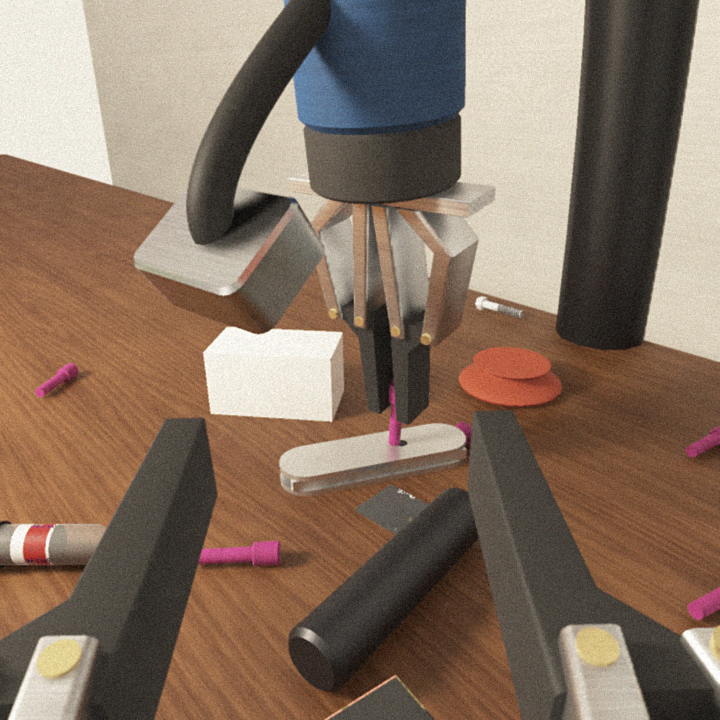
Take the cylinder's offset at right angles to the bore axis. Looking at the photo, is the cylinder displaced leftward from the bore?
Yes
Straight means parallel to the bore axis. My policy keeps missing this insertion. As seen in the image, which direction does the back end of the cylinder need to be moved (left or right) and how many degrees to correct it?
Left, 4 degrees
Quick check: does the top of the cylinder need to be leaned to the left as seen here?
Yes.
